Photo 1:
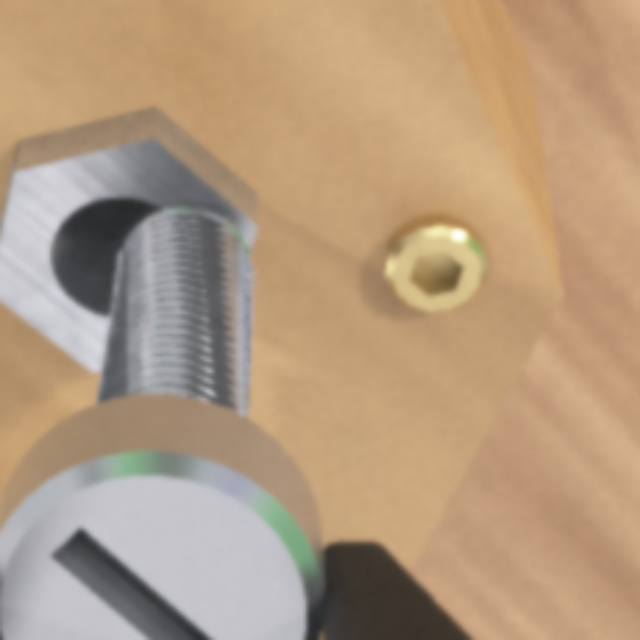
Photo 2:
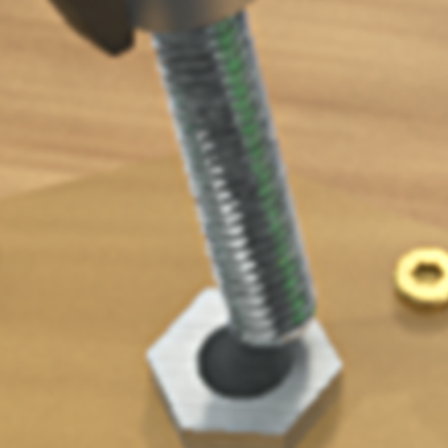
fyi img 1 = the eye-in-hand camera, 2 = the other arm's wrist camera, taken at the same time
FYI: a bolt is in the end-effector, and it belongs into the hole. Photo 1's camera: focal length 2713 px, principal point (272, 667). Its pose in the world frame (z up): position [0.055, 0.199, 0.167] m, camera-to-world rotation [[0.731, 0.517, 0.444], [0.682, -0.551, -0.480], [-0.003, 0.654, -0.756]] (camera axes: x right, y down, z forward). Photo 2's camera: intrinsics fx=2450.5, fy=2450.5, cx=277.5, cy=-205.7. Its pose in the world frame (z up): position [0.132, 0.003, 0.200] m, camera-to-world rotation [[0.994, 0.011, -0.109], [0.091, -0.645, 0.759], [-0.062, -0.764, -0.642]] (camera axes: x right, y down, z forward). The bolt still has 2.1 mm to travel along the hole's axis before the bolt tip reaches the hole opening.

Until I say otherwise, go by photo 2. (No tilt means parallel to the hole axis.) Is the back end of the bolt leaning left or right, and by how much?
Left, 6°
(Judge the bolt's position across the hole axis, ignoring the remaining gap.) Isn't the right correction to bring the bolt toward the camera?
Yes
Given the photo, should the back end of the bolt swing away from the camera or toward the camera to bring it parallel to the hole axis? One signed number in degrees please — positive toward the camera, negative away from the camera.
10
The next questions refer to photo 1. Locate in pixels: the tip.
(186, 268)
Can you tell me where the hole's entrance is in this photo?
(121, 259)
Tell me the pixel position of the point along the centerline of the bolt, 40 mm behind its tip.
(155, 585)
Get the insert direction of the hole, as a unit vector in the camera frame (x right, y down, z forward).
[0.00, -0.65, 0.76]
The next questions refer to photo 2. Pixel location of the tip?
(273, 314)
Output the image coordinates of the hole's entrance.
(243, 359)
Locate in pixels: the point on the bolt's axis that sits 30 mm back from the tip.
(201, 33)
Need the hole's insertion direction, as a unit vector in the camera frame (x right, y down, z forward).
[0.06, 0.76, 0.64]
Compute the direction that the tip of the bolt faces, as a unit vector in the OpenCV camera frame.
[0.19, 0.85, 0.50]
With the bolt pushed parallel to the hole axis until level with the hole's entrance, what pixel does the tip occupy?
(274, 330)
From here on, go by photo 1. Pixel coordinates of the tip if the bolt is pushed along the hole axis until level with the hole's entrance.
(187, 248)
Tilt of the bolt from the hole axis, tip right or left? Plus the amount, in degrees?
Right, 1°
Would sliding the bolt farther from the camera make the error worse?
No
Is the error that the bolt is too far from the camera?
No
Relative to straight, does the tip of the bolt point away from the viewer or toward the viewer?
away
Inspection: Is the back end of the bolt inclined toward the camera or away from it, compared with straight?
The back end is inclined 12° toward the camera.
